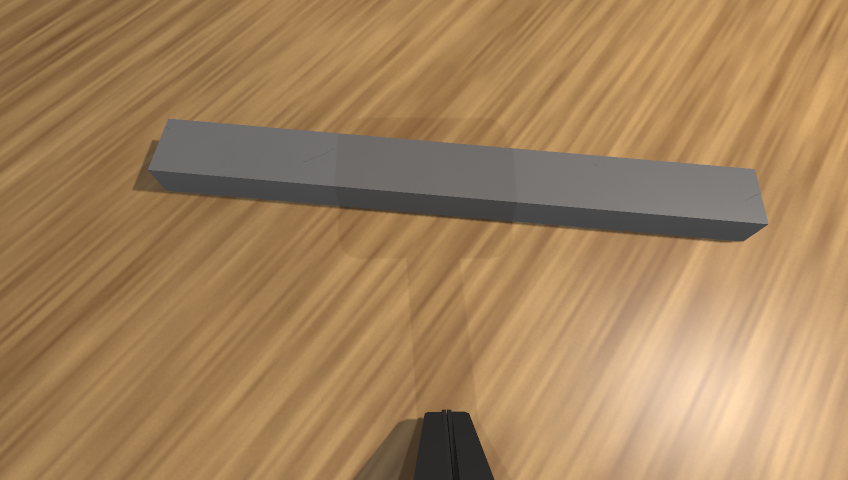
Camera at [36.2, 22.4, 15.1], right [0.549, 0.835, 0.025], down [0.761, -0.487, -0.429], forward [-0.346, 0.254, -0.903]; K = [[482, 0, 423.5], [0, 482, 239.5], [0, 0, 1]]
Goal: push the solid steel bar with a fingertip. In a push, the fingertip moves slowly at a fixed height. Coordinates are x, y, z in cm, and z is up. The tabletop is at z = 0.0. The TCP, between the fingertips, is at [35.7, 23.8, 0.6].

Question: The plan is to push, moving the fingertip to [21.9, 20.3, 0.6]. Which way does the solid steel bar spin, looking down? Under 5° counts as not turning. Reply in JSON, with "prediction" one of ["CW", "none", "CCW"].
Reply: {"prediction": "CW"}
